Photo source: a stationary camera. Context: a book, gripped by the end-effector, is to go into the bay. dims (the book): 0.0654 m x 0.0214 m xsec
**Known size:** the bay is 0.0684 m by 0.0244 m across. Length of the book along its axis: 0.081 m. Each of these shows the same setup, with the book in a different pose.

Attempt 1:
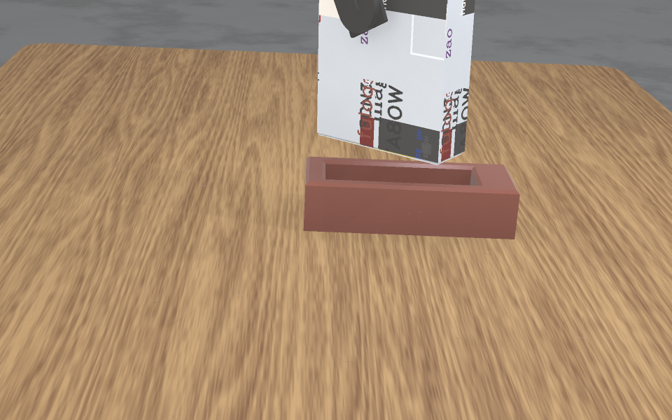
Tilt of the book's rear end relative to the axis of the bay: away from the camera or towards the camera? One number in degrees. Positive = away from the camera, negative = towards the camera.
-0.3
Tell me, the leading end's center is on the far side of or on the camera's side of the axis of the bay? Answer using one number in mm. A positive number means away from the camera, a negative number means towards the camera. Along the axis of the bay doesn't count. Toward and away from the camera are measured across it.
-4.9
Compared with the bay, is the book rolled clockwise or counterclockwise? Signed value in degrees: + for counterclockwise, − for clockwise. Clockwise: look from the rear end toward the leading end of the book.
-38.7
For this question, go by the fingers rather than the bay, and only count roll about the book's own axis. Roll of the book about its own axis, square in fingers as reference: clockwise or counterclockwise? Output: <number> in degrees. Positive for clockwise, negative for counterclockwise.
-10.7

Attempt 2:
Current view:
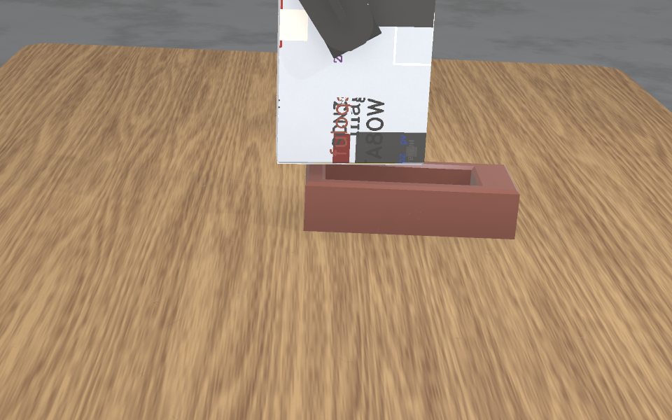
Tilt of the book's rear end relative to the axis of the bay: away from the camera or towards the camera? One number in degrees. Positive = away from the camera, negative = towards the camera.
0.6
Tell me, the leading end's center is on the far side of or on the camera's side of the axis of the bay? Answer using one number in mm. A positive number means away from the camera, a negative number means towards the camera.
-2.0
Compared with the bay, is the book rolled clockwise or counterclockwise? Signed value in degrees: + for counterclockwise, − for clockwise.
4.1
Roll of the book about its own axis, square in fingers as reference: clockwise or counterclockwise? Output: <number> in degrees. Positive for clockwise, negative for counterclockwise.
-4.2

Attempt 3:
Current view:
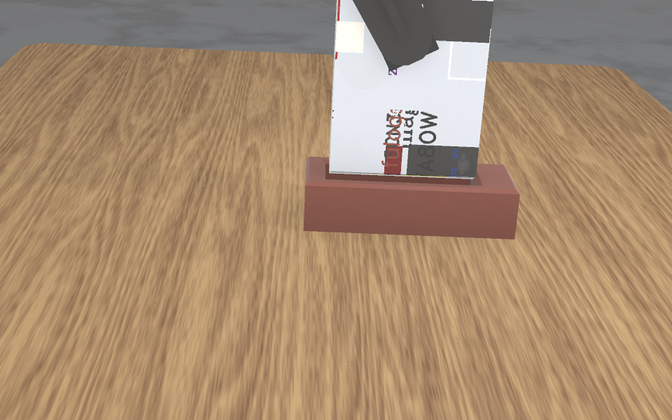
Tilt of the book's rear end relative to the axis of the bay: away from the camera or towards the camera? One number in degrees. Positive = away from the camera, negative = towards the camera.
0.0
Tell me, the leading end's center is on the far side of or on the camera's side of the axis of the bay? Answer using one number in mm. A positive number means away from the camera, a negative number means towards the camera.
0.0
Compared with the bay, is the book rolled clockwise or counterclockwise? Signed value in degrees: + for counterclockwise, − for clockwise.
0.0
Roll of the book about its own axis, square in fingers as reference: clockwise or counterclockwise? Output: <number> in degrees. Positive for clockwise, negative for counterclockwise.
0.0

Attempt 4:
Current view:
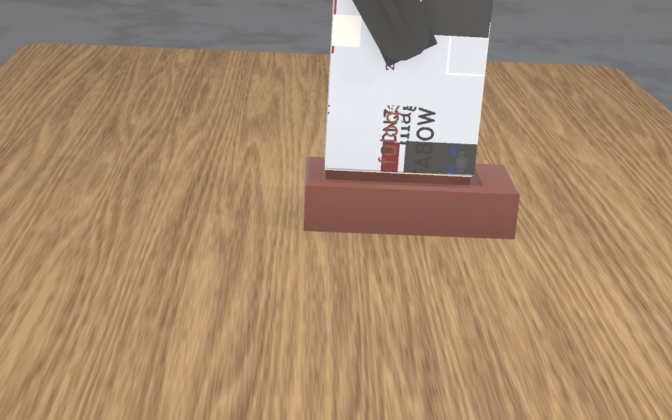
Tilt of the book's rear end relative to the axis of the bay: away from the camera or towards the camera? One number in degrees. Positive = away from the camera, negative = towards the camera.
0.5
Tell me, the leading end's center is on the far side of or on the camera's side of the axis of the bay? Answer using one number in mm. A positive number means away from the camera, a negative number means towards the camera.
-8.1
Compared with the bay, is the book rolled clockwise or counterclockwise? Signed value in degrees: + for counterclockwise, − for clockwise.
0.0
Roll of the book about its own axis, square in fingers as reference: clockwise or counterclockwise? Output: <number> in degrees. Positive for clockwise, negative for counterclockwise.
0.0

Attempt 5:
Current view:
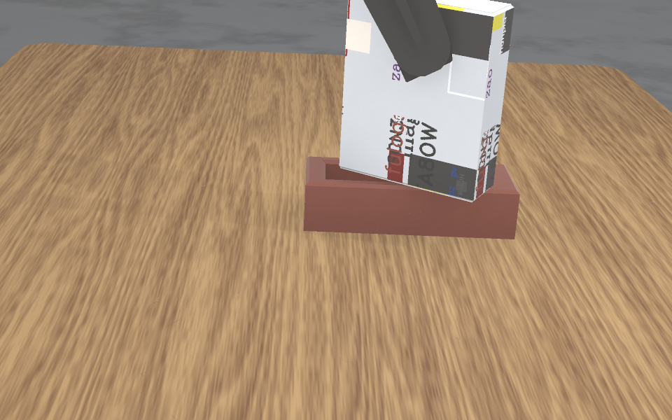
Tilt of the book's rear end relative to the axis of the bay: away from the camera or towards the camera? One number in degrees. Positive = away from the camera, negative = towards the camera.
-2.7
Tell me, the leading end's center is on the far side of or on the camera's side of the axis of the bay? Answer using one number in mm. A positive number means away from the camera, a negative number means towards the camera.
-13.6
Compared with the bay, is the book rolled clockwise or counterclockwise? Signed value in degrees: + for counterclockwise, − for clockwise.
-31.1
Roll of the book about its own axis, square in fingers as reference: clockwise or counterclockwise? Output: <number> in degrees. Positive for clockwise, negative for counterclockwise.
31.1
